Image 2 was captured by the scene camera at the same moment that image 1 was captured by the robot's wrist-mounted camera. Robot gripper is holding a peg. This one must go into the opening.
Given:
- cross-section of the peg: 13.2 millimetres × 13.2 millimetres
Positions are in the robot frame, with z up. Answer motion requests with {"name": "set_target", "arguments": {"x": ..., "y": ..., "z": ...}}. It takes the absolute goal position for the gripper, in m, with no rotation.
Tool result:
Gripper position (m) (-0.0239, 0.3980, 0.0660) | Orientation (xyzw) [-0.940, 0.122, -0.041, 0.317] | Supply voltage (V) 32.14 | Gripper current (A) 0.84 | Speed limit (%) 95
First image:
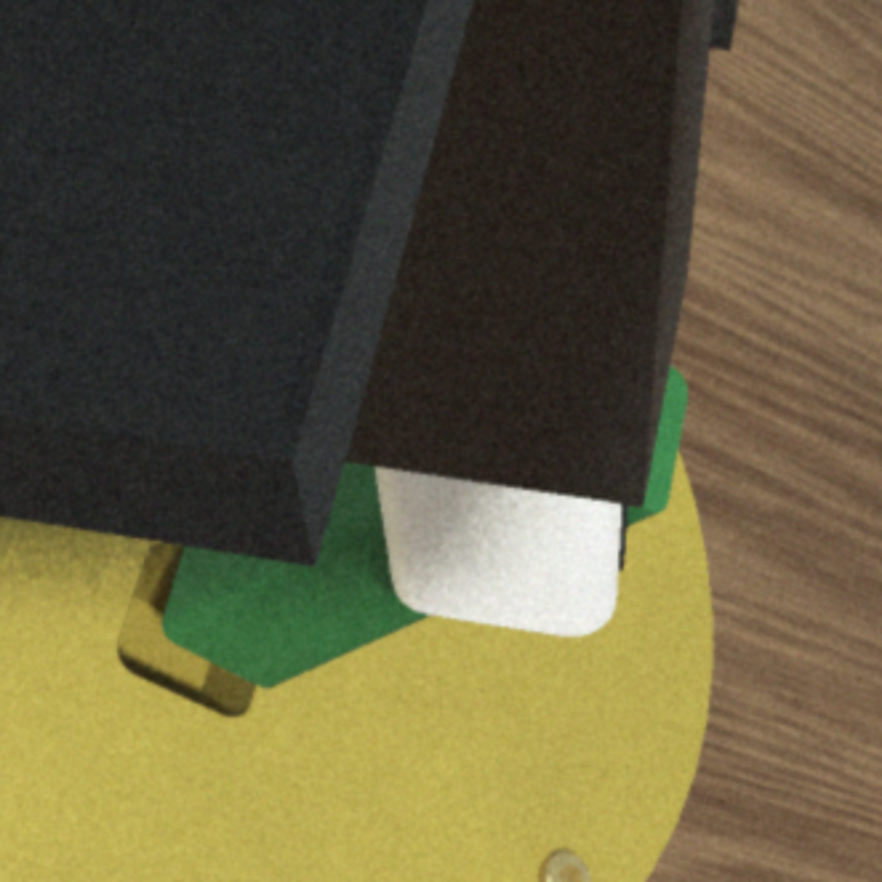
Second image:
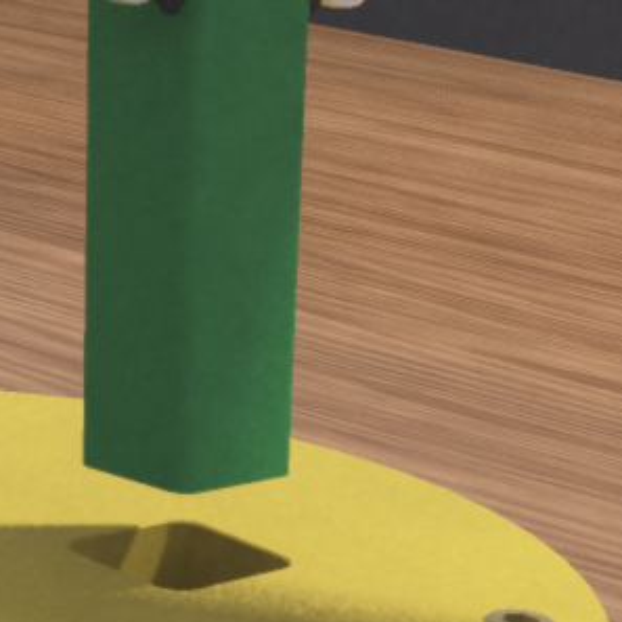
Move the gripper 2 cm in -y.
{"name": "set_target", "arguments": {"x": -0.0239, "y": 0.3780, "z": 0.0660}}

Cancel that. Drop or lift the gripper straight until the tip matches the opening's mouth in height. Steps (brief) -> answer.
Now at (-0.0239, 0.3980, 0.0660)
Move by (0.0000, 0.0000, -0.0075)
x: -0.0239 + 0.0000 = -0.0239
y: 0.3980 + 0.0000 = 0.3980
z: 0.0660 - 0.0075 = 0.0585
So: {"name": "set_target", "arguments": {"x": -0.0239, "y": 0.3980, "z": 0.0585}}
